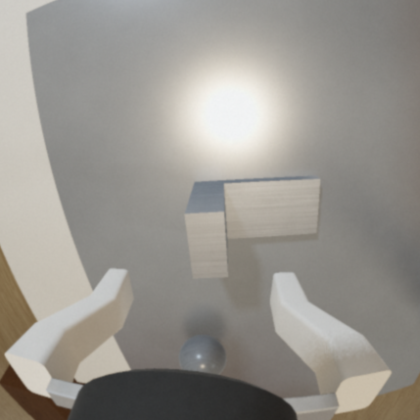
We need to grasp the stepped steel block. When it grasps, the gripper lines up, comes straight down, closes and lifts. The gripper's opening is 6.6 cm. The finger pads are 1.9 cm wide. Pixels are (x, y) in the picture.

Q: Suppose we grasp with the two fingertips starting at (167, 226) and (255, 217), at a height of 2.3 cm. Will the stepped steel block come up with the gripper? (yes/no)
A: yes
